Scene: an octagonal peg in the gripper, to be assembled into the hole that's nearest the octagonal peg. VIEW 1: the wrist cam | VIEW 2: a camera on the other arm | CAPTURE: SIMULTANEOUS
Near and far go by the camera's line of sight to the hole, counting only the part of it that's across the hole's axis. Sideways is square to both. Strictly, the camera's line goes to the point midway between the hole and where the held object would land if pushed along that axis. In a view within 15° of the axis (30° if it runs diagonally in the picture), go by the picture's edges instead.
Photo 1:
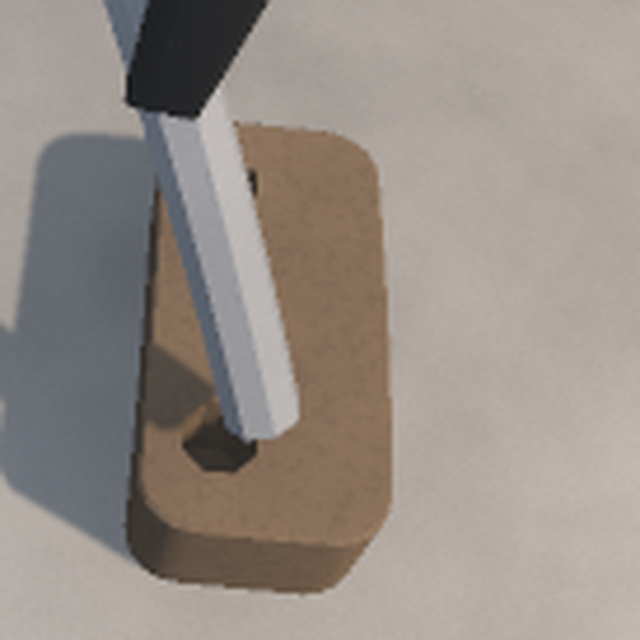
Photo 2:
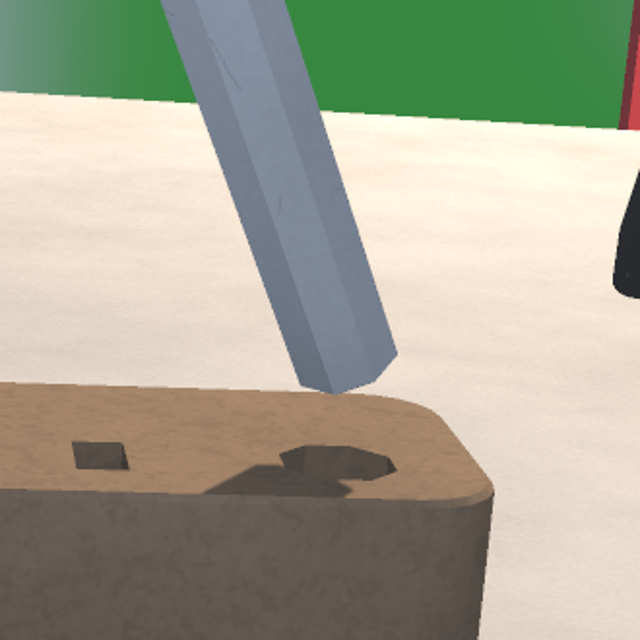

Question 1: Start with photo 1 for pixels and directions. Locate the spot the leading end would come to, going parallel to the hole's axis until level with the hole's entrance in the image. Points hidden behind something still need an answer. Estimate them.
(252, 446)

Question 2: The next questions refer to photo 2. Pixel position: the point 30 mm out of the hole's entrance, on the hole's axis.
(364, 155)

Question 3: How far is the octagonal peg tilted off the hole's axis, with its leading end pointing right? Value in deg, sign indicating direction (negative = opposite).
18

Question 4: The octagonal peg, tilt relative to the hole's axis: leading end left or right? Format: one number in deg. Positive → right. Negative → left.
18

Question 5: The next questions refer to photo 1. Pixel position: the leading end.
(263, 417)

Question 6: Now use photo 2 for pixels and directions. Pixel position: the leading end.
(346, 360)

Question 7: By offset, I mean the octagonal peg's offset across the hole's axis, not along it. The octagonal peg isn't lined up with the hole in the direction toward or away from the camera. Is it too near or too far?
Too far

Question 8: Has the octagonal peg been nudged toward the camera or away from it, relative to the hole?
Away from it

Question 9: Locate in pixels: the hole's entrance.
(337, 462)

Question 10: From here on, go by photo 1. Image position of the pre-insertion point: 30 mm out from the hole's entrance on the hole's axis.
(256, 328)

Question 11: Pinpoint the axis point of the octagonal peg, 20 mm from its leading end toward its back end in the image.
(234, 295)

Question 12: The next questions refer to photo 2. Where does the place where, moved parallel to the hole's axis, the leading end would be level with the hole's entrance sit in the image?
(338, 448)

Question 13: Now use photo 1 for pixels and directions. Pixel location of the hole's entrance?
(220, 437)

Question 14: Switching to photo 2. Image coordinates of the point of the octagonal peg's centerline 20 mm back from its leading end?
(291, 199)

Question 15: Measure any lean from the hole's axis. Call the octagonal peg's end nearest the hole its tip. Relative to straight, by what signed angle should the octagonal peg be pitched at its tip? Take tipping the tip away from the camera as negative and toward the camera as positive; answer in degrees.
+26°

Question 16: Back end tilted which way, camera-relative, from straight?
Toward the camera.
